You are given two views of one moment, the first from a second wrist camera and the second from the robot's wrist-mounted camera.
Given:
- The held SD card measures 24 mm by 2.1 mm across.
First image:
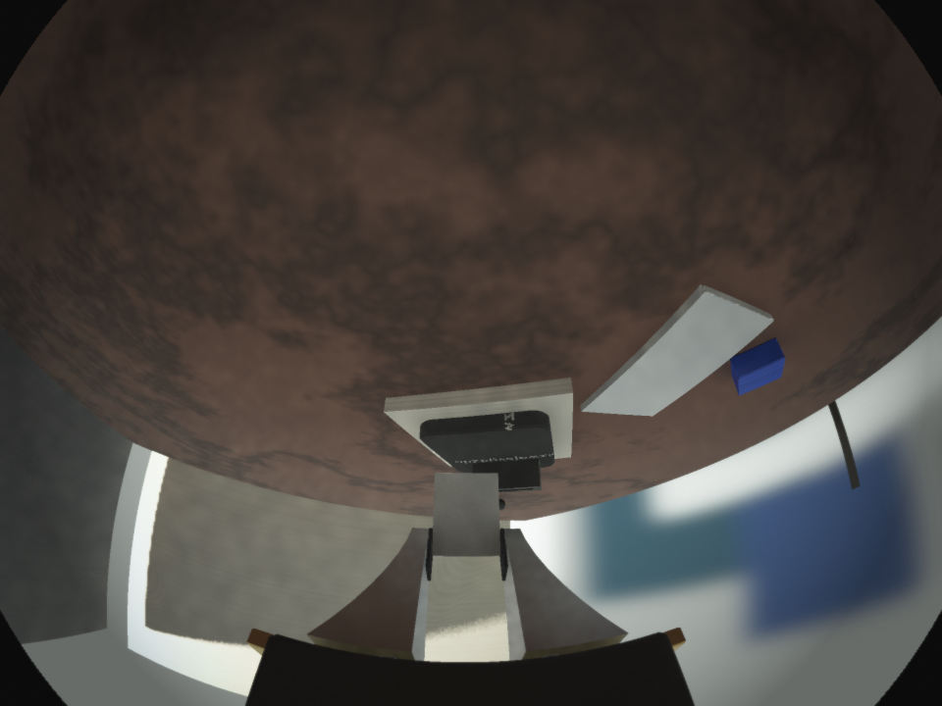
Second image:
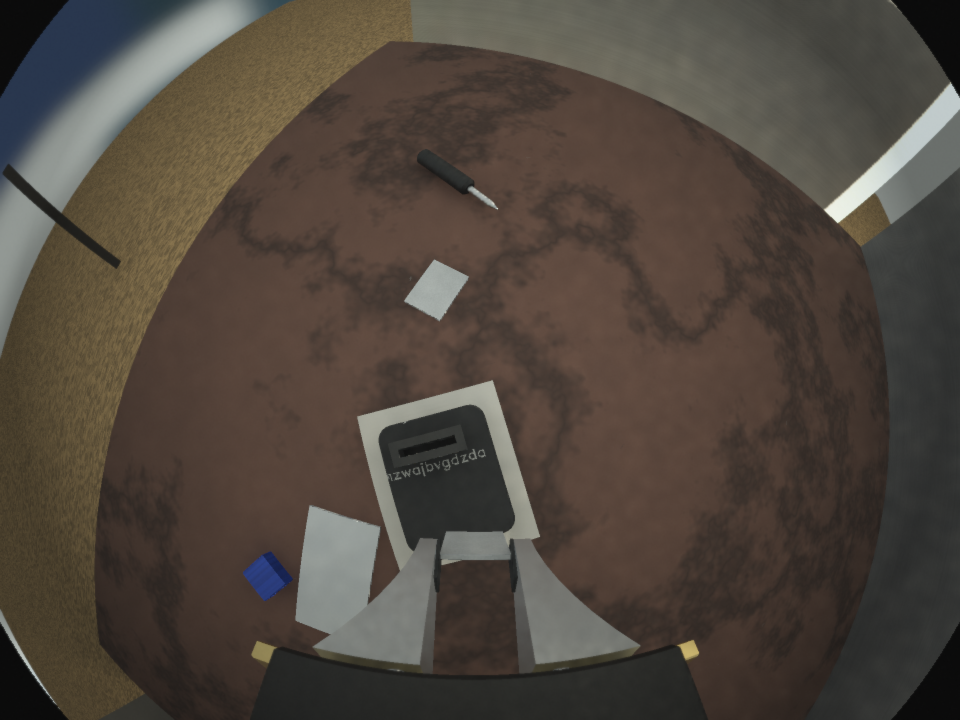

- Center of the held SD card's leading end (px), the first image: (466, 473)
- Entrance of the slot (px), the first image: (507, 490)
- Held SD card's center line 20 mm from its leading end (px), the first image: (466, 524)
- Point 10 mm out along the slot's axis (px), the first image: (507, 510)
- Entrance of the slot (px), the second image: (427, 446)
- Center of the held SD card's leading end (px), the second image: (474, 533)
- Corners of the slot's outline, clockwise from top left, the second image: (398, 449), (454, 435), (456, 442), (400, 457)
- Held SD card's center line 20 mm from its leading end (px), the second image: (475, 547)
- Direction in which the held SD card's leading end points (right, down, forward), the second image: [-0.03, 0.24, 0.97]
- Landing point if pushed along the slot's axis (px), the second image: (474, 533)
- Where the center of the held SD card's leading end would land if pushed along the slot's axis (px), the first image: (466, 472)

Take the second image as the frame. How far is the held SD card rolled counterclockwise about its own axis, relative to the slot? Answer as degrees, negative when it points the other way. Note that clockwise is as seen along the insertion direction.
-17

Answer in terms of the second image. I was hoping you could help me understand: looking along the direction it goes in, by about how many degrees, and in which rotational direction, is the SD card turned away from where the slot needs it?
17° clockwise

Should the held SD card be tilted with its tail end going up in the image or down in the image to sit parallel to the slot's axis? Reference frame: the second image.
Up

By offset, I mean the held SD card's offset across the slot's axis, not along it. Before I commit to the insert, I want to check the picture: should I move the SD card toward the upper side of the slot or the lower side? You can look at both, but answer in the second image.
Move it toward the upper side in the picture.

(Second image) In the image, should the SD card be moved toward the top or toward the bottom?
Top

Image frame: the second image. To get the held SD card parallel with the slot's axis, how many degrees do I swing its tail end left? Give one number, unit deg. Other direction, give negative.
-1

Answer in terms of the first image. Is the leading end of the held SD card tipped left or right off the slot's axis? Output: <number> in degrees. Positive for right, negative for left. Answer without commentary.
-1
